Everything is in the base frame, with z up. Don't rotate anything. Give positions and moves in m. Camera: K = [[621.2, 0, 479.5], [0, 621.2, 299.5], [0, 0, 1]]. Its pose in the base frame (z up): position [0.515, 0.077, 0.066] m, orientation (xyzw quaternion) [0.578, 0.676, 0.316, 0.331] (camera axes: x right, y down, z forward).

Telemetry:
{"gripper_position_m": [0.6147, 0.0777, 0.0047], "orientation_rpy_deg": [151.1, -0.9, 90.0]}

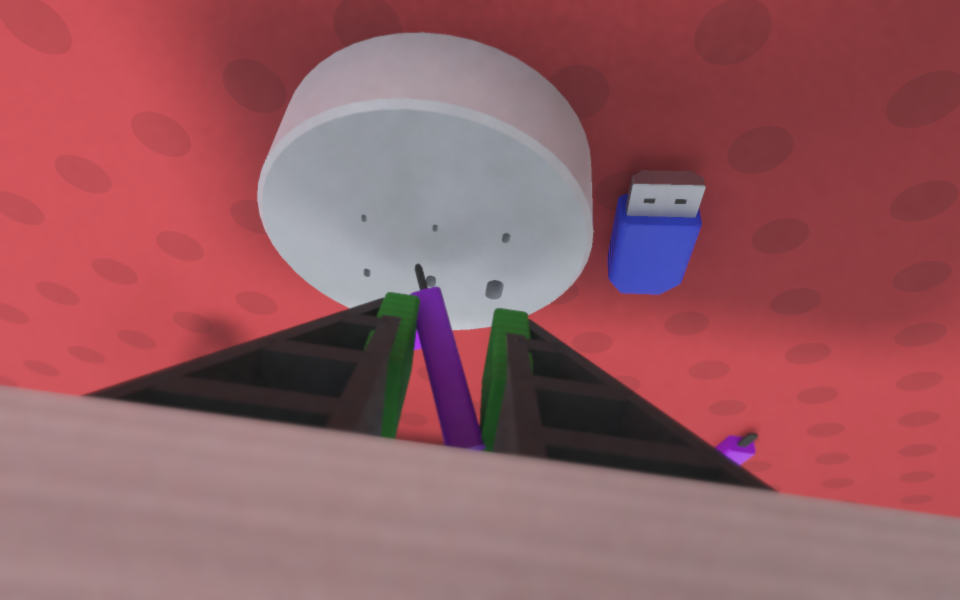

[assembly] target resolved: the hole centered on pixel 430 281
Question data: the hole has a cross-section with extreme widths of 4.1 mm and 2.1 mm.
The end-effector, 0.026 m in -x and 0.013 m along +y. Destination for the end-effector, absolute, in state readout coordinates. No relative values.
[0.5887, 0.0907, 0.0047]
